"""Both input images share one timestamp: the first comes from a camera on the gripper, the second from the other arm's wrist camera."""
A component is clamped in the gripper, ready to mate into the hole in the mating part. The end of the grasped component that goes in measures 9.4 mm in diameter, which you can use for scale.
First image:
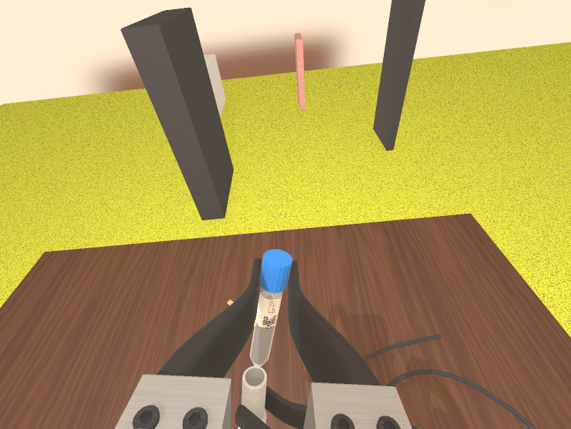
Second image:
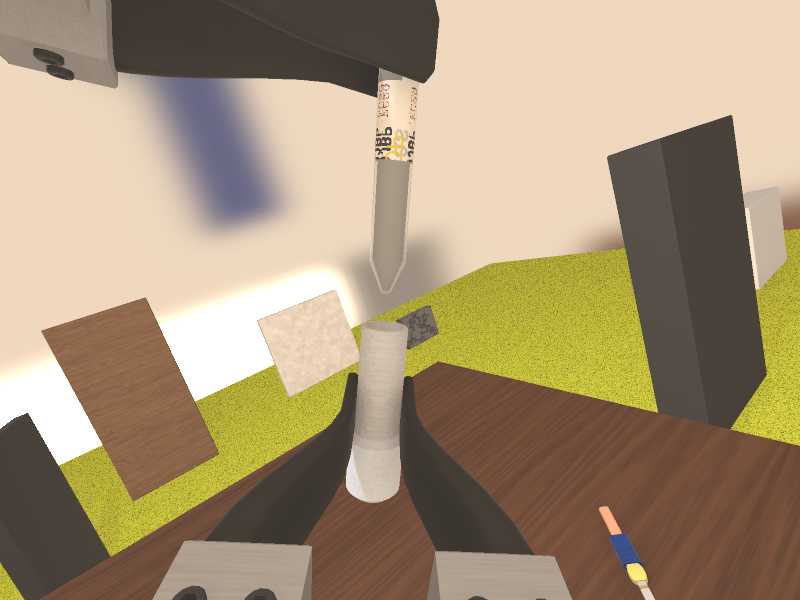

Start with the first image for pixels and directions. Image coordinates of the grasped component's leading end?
(257, 366)
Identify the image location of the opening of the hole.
(254, 376)
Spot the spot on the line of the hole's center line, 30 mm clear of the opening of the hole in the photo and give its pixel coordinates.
(257, 333)
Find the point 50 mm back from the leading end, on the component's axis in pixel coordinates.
(271, 291)
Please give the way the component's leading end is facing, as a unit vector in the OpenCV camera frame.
[-0.17, 0.88, 0.44]
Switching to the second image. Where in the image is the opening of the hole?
(385, 325)
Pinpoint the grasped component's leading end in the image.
(385, 292)
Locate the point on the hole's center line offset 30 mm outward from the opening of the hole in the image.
(393, 215)
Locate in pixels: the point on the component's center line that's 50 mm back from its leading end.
(398, 85)
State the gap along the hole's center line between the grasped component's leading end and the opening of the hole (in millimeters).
9.5 mm
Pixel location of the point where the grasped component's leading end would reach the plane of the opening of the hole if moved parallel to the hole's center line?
(382, 327)
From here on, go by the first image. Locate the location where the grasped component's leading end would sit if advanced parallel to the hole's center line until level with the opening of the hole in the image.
(256, 379)
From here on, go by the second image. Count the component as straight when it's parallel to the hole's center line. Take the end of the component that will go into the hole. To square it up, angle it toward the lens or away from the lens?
Toward the lens
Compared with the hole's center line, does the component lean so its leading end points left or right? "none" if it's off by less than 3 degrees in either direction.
none
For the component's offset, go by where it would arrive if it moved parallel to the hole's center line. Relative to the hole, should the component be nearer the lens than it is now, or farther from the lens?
Farther
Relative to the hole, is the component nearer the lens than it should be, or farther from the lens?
Nearer
